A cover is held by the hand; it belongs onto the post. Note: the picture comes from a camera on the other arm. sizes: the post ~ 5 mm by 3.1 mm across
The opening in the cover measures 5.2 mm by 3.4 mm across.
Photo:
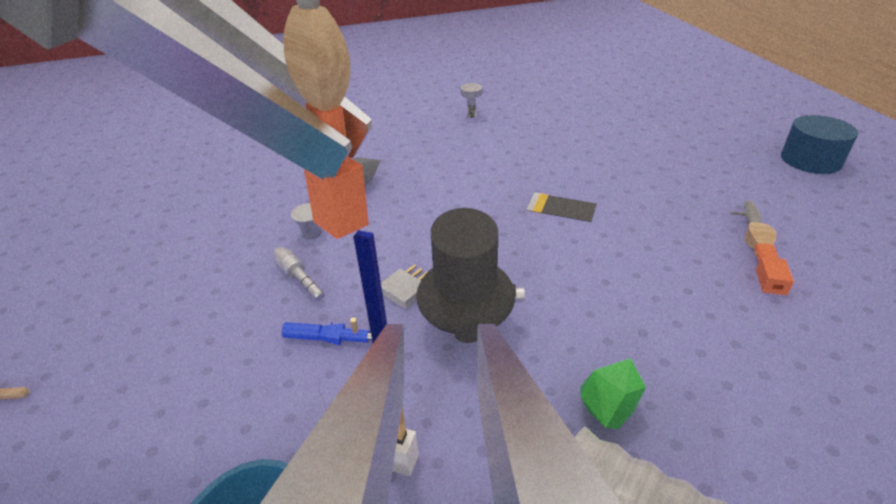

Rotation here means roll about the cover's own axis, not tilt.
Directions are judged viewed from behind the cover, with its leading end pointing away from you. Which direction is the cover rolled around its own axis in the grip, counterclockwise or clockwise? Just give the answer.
Clockwise
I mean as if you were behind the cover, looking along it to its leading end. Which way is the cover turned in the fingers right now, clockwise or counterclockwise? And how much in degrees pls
Clockwise, 29 deg
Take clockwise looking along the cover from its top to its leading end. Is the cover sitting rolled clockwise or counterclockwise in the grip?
Clockwise
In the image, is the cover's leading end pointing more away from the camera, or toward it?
Away
